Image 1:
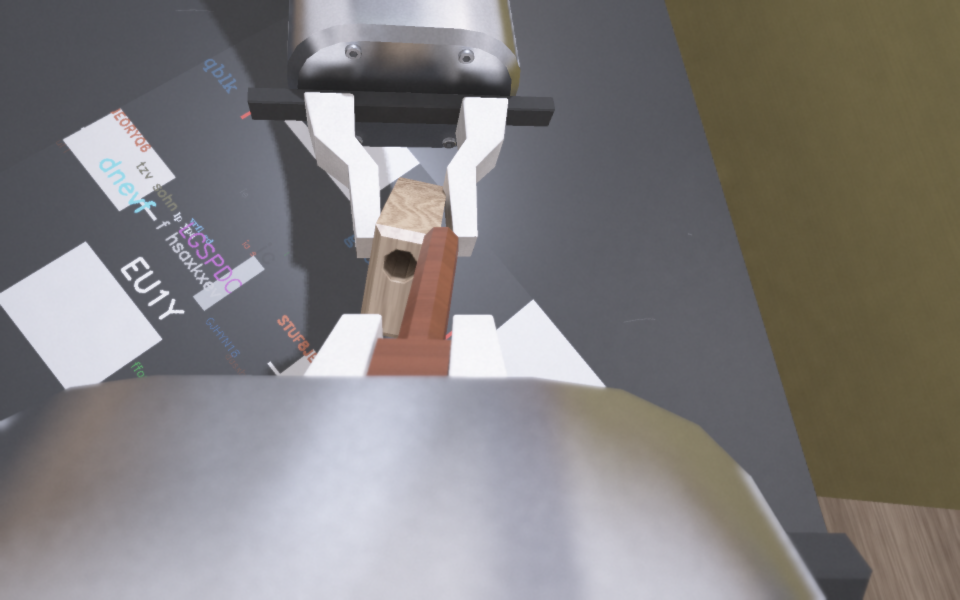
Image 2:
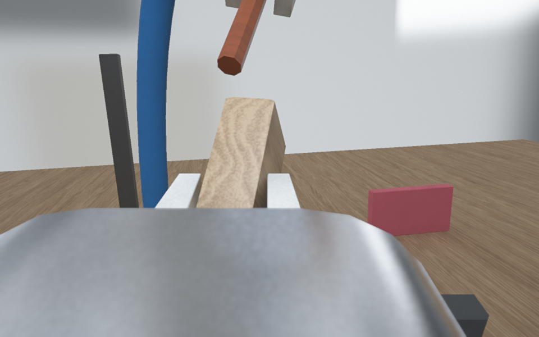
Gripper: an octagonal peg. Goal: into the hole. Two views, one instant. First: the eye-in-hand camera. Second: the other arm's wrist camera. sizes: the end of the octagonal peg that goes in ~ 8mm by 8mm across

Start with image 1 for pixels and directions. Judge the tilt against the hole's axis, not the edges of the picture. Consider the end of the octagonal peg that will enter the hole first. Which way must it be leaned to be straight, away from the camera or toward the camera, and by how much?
Away from the camera, 8°
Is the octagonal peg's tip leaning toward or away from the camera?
It's leaning toward the camera.
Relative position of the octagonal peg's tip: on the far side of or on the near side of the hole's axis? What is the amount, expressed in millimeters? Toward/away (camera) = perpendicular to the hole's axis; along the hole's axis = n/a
Near side, 11.9 mm
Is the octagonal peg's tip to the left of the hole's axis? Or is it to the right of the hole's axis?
Right
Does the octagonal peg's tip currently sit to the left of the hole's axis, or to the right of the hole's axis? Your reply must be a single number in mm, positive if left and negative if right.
-8.4
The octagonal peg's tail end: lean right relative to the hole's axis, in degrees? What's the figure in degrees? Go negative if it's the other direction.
0
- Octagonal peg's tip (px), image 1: x=441, y=242
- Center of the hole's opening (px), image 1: x=400, y=266
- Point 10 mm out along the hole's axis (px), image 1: x=395, y=281
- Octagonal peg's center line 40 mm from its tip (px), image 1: x=421, y=340
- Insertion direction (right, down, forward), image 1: [0.00, -0.39, 0.92]
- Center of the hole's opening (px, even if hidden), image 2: x=256, y=110
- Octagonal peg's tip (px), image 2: x=229, y=66
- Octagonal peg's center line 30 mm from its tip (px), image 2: x=250, y=9
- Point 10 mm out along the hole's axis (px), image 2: x=262, y=86
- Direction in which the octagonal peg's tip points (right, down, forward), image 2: [-0.21, 0.84, -0.51]
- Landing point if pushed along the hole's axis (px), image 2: x=223, y=88
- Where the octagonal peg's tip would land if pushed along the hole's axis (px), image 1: x=443, y=231
